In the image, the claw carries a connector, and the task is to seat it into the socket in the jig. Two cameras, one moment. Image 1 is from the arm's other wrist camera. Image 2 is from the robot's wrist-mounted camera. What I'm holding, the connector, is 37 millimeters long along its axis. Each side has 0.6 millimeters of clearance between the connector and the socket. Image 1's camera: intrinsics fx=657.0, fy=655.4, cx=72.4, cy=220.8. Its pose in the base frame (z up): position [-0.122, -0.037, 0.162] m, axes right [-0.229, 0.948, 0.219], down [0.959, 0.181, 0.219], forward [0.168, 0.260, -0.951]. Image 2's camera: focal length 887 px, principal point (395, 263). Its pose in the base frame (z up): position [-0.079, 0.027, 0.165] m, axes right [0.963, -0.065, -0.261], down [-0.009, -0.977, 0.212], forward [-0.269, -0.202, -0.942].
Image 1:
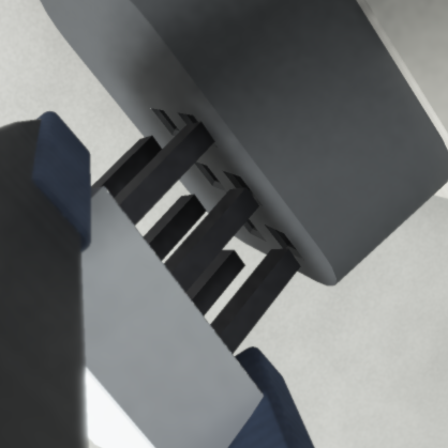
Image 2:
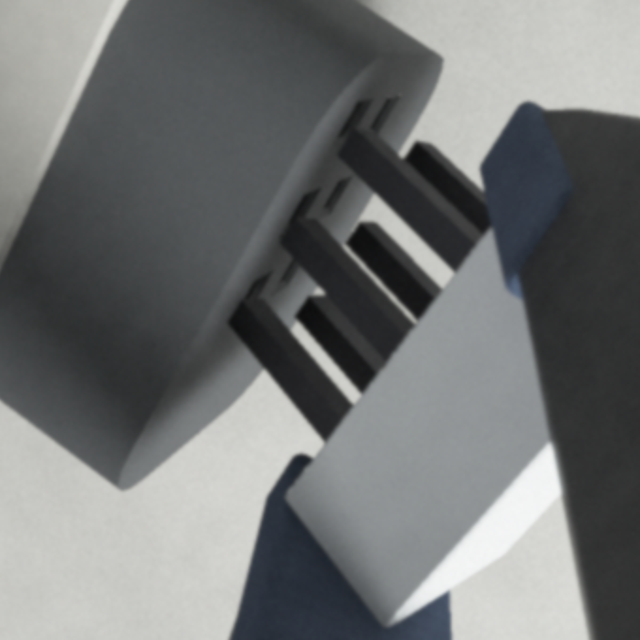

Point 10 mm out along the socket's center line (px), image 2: (386, 251)

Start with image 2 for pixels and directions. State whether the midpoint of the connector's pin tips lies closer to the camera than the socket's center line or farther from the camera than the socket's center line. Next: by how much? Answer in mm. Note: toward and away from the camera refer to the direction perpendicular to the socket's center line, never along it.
3.9 mm closer

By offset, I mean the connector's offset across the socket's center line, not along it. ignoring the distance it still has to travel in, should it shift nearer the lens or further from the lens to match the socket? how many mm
further from the lens, 3.9 mm
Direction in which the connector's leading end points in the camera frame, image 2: [-0.63, -0.66, 0.41]

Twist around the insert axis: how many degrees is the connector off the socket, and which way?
2°, counterclockwise

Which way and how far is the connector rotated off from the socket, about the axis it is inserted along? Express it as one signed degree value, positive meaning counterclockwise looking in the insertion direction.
+2°
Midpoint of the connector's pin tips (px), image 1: (217, 200)
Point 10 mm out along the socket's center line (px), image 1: (179, 223)
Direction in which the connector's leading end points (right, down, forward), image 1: [0.66, -0.65, 0.38]

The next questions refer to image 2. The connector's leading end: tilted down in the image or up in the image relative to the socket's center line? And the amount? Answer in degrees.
11 degrees up

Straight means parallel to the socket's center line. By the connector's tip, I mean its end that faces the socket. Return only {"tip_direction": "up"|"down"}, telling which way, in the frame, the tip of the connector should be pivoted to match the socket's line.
{"tip_direction": "down"}
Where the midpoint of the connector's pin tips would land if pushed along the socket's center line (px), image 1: (235, 184)
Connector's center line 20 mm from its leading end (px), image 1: (138, 289)
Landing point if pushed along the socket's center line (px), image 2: (304, 213)
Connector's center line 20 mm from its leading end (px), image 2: (443, 351)

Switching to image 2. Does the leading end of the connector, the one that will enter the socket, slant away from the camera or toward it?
away

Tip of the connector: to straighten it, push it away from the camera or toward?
Toward
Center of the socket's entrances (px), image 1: (225, 181)
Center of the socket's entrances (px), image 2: (318, 204)
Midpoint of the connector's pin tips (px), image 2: (330, 231)

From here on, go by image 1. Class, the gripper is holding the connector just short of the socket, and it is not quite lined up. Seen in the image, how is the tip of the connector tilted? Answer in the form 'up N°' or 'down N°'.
up 5°

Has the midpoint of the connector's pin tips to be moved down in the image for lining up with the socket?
No
